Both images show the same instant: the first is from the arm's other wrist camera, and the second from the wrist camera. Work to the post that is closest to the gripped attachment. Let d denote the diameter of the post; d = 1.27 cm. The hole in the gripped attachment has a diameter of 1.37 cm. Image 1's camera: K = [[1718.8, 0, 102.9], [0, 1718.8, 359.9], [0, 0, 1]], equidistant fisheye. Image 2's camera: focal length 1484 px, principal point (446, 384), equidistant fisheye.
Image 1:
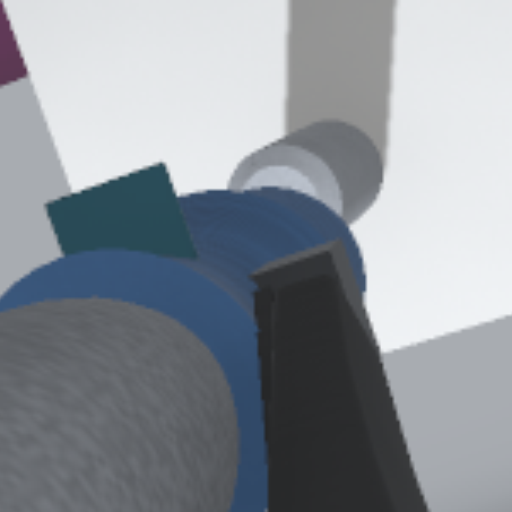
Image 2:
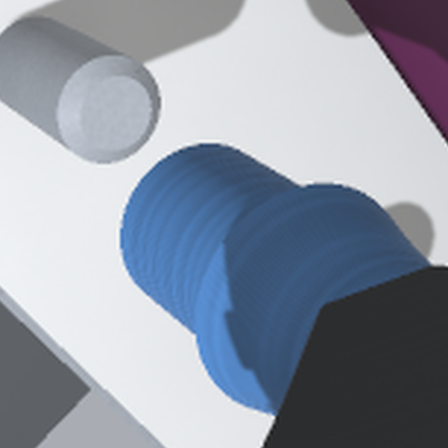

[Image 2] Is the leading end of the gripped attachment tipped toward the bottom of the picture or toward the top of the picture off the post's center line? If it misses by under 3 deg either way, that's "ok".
ok

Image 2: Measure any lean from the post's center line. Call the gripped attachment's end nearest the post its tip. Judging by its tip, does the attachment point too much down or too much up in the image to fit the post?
up

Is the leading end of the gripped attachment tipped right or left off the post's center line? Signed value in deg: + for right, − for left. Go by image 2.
-1

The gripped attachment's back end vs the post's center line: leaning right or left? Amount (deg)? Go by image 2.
1 deg right

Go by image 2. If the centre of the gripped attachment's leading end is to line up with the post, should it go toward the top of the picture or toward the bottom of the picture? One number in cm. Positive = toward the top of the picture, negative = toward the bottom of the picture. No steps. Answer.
0.6

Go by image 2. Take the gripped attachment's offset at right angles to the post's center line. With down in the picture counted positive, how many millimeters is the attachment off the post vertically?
6 mm

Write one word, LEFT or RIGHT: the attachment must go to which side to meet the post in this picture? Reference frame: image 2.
RIGHT

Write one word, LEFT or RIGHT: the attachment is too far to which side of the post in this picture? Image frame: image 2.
LEFT
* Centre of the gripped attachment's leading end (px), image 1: (273, 279)
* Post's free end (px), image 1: (279, 206)
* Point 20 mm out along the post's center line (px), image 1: (232, 237)
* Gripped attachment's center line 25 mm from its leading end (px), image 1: (212, 335)
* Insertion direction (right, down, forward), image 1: [0.32, -0.23, 0.92]
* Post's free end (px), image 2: (116, 113)
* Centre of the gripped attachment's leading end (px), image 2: (197, 225)
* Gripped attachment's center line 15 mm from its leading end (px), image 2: (270, 276)
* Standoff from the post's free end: 2.4 cm
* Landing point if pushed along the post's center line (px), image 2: (107, 163)
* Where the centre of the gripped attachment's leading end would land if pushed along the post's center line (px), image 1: (325, 236)
